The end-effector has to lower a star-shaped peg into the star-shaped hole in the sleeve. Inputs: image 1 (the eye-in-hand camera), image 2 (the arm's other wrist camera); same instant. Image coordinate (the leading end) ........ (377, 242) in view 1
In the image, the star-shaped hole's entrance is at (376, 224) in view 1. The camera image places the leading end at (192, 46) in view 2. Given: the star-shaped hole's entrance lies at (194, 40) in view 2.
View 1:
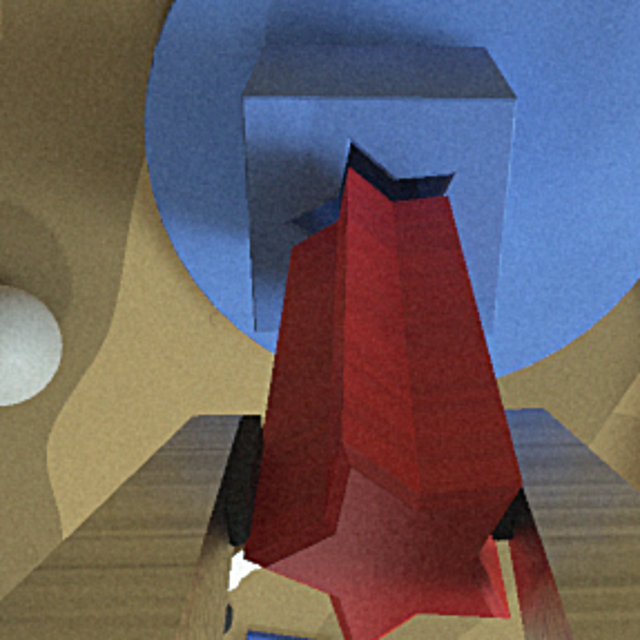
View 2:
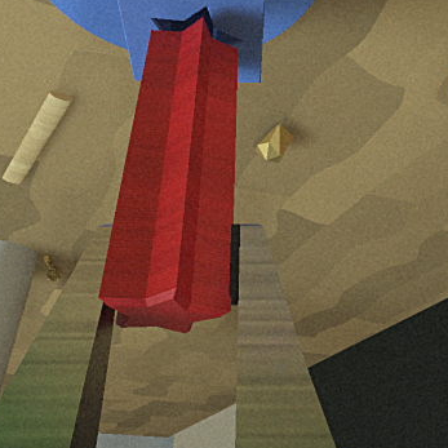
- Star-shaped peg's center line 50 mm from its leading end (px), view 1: (387, 432)
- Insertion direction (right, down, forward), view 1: [0.00, -0.51, 0.86]
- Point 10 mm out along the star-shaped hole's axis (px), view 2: (191, 66)
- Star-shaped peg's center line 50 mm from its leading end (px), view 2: (173, 217)
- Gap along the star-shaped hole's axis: 3.9 mm
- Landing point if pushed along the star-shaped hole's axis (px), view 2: (193, 36)
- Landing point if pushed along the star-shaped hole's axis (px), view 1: (376, 233)

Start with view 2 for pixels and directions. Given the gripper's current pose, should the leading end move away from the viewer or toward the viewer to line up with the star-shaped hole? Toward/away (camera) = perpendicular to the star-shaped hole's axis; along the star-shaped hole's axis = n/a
Away

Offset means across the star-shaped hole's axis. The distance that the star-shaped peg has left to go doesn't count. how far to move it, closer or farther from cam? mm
farther, 1.4 mm

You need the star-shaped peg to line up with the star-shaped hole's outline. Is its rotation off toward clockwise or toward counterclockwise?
It's off toward counterclockwise.
